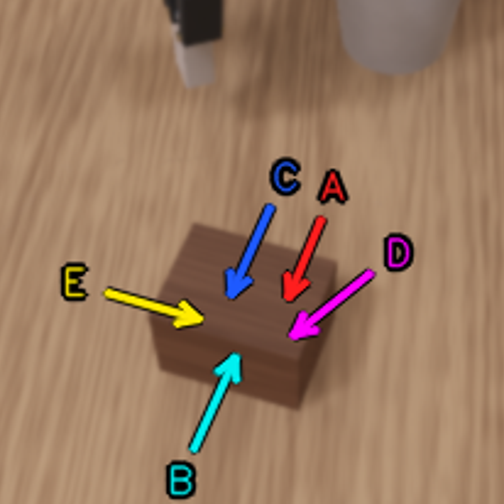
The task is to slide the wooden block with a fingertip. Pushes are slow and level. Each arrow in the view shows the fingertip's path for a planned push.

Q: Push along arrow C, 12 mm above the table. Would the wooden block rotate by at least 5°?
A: Yes

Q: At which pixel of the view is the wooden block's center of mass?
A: (246, 317)

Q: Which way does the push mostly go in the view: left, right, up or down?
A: down

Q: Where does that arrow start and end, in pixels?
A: From (270, 207) to (231, 293)
